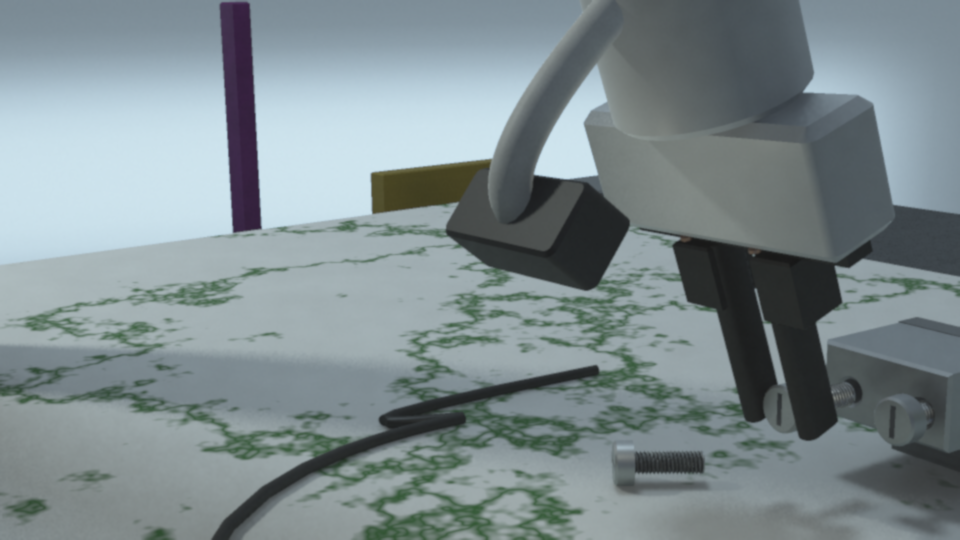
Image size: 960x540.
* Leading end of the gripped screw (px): [846, 394]
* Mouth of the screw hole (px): [849, 391]
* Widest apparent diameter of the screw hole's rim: 26 px
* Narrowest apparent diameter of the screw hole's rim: 19 px
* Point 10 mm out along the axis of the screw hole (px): [833, 396]
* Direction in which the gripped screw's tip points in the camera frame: [0.85, -0.11, 0.52]
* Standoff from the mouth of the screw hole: 11.1 mm
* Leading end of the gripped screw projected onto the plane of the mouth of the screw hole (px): [865, 389]

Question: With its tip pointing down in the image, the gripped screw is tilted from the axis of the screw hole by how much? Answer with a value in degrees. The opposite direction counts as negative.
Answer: 2

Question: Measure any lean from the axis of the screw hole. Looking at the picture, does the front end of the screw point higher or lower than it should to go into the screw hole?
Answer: lower

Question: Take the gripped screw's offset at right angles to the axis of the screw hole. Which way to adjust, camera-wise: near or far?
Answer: Far.
